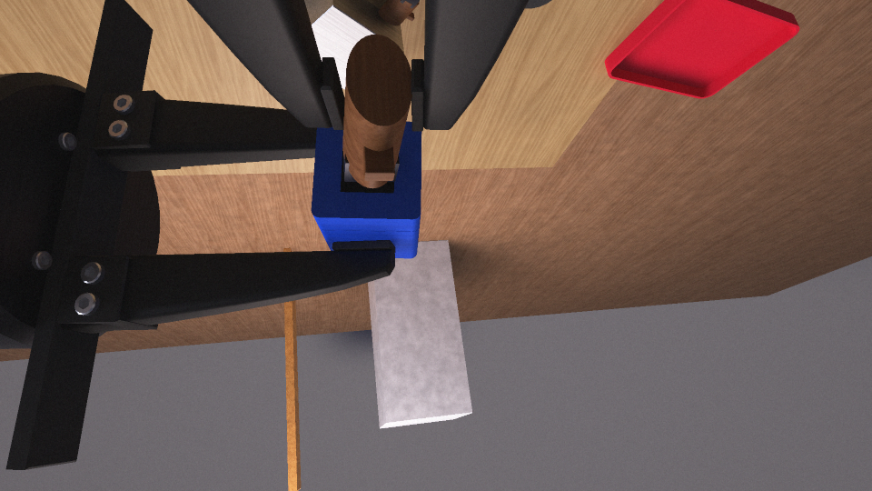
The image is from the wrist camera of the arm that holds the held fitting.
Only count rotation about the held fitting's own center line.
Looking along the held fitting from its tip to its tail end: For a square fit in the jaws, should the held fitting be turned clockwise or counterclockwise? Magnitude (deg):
Counterclockwise, 5°

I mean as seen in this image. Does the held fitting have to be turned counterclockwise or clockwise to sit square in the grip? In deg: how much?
Clockwise, 5°

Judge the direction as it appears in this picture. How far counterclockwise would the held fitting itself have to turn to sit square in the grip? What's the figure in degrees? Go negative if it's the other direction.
-5

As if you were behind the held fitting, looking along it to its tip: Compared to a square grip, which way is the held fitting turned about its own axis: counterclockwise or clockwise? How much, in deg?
Counterclockwise, 5°
